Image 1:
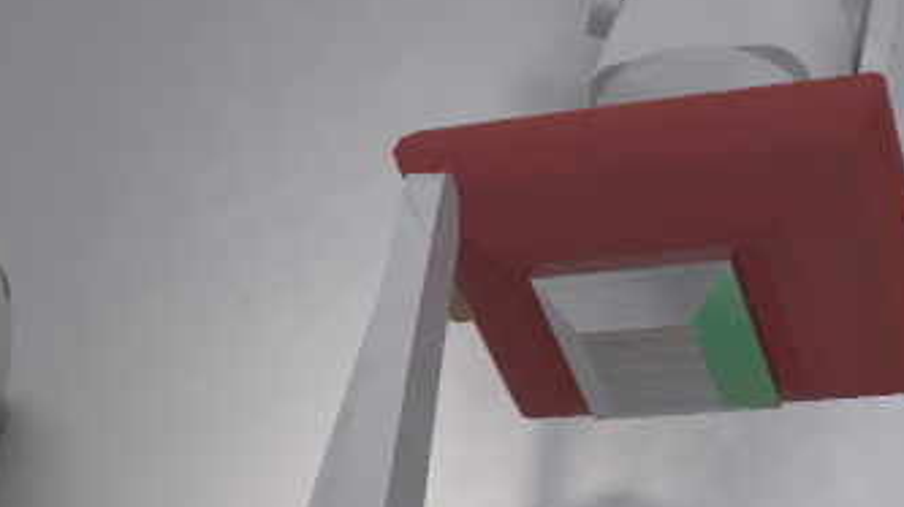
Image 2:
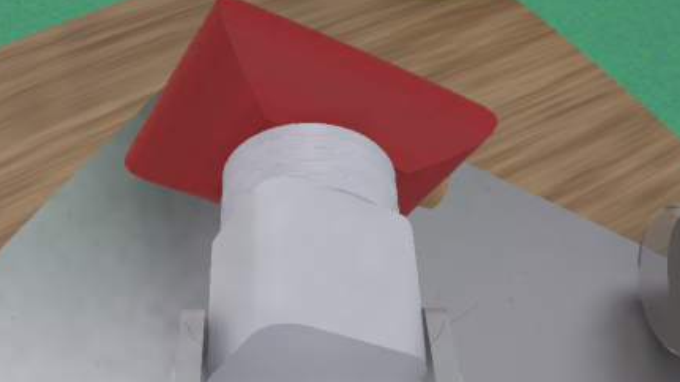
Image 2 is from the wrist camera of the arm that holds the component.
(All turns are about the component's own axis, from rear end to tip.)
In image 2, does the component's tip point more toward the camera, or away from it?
Away
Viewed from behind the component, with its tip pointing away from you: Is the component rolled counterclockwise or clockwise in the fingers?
Clockwise
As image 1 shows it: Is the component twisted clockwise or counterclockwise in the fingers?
Counterclockwise
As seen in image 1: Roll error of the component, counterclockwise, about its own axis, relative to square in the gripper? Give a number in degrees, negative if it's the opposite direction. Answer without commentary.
28
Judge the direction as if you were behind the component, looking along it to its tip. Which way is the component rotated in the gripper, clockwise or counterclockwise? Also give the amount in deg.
Clockwise, 28°
